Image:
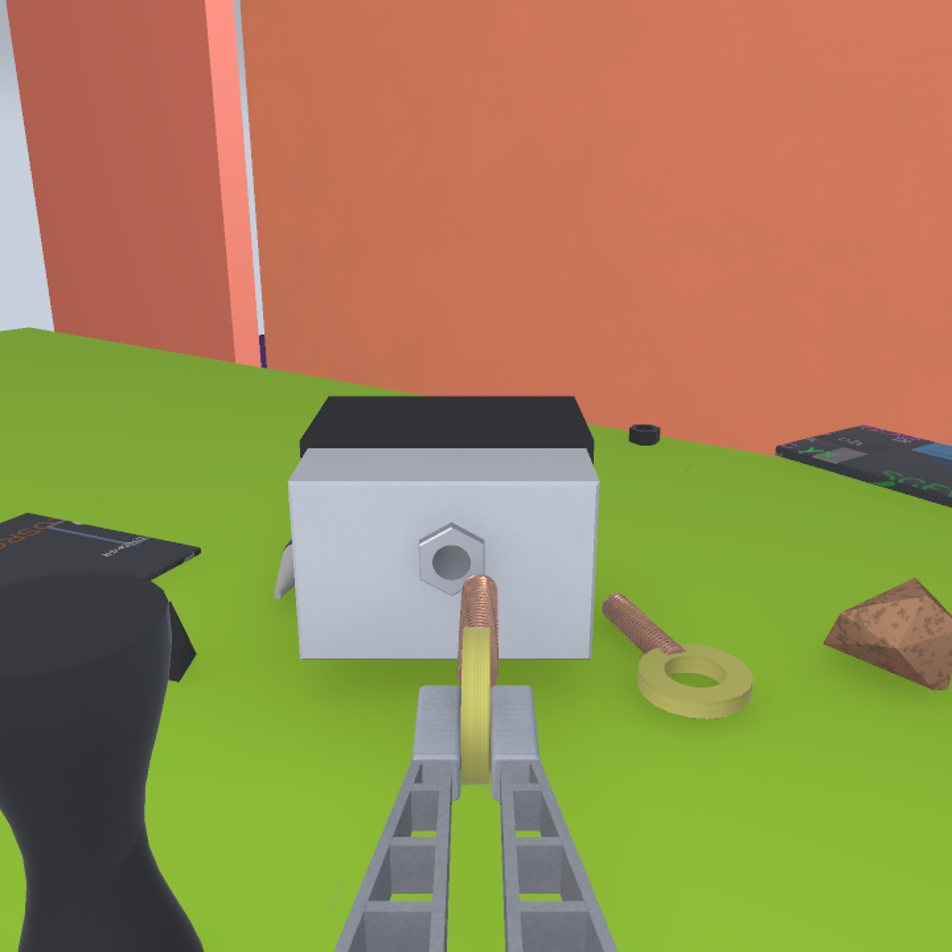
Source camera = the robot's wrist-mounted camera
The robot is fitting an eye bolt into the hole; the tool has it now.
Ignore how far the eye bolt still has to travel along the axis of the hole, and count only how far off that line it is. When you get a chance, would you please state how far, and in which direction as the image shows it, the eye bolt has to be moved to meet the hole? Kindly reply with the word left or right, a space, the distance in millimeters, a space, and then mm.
left 6.3 mm

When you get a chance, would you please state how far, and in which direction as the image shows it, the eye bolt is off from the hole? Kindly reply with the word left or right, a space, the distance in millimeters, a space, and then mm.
right 6.3 mm

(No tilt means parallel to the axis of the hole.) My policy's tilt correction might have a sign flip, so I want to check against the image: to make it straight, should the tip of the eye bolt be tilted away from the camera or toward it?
The tip should be tilted away from the camera.

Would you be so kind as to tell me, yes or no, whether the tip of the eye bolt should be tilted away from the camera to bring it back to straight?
Yes

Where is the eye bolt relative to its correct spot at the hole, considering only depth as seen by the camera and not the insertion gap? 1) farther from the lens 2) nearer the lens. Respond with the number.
1

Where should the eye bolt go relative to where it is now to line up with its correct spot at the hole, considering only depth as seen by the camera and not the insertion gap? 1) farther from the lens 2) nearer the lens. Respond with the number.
2

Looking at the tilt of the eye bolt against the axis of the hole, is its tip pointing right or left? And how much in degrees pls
right, 1°
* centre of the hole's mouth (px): [451, 562]
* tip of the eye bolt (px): [479, 589]
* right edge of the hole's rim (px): [470, 563]
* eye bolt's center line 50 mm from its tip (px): [476, 731]
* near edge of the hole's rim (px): [451, 545]
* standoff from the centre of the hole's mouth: 3.1 mm
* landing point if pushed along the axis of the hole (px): [479, 583]
